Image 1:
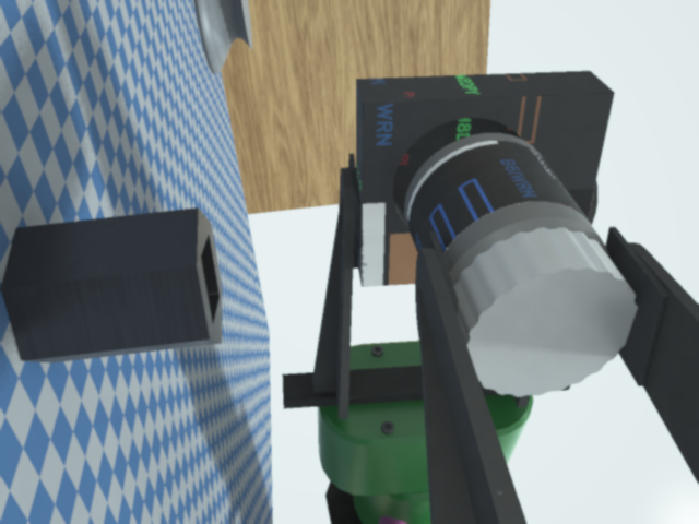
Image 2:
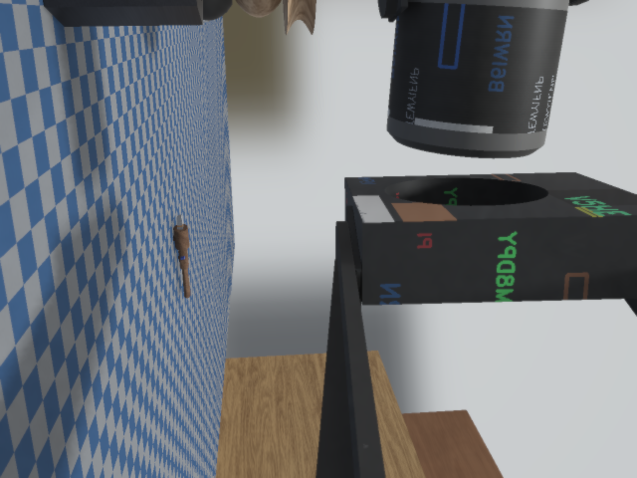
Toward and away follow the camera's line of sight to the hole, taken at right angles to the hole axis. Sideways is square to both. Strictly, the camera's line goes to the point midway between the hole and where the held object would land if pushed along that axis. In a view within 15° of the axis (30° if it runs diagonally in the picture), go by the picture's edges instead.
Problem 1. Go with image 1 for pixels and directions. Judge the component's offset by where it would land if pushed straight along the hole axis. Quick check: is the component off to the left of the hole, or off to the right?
It's off to the right.
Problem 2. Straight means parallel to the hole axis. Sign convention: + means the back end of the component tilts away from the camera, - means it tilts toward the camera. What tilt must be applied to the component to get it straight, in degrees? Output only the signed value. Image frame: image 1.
-7
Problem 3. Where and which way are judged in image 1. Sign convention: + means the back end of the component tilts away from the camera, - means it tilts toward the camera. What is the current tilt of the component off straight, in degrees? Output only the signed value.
+7
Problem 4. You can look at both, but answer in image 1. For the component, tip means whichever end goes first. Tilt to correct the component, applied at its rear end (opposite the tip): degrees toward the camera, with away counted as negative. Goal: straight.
7°
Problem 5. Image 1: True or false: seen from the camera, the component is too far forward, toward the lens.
True
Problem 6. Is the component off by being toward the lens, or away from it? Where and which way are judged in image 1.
Toward the lens, 2.6 mm.
